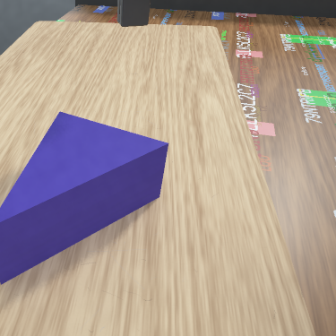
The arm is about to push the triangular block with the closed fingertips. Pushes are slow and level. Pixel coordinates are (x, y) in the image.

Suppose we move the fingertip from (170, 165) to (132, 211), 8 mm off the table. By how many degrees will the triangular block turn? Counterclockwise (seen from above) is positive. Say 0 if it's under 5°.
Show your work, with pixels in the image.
In the image, it goes mostly down.
The center of mass is at (78, 181). Projected to the push's height, it's at (78, 195).
The push's line passes right of the center of mass.
Pushing down, right of the center of mass, turns it clockwise.
Answer: -46
